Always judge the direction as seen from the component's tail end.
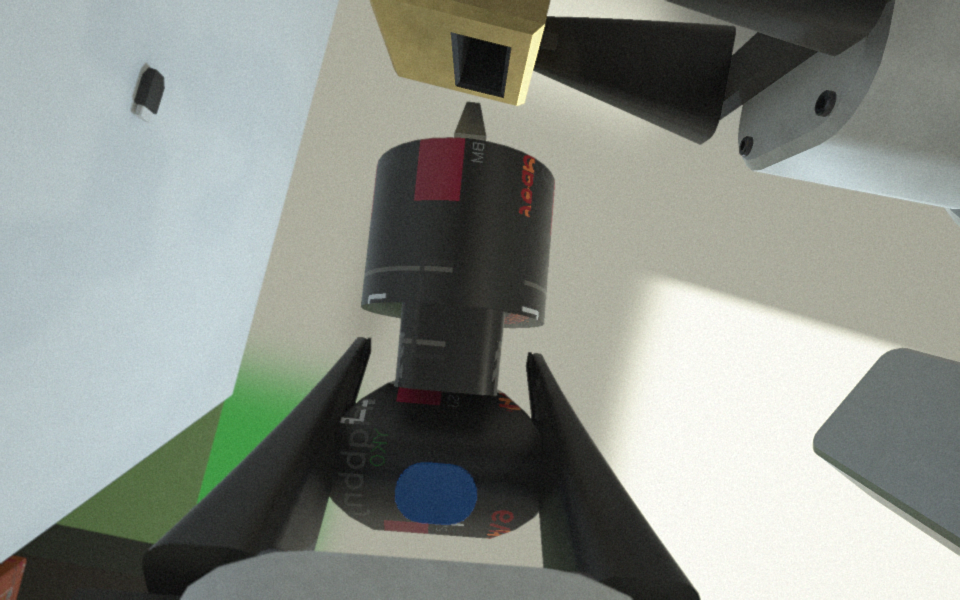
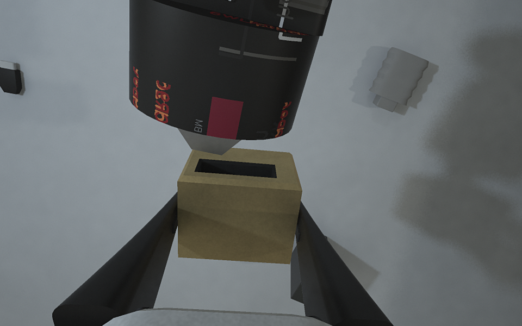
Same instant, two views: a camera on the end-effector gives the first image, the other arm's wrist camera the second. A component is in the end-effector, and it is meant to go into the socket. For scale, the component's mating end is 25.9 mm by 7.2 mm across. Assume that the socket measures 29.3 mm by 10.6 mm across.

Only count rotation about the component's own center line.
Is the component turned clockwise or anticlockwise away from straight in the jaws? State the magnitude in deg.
0°
